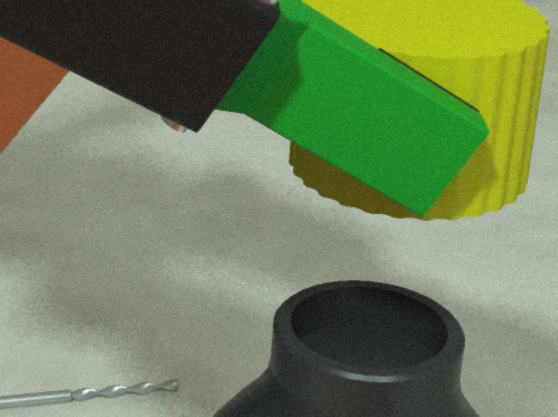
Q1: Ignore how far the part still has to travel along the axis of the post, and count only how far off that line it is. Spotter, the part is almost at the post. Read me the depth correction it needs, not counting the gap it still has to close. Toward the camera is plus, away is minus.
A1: -1.8 mm

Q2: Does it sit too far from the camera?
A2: No.

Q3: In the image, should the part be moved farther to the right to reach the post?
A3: No

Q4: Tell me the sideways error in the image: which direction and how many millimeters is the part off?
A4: Right, 4.0 mm

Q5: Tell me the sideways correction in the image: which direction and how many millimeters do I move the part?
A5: Left, 4.0 mm
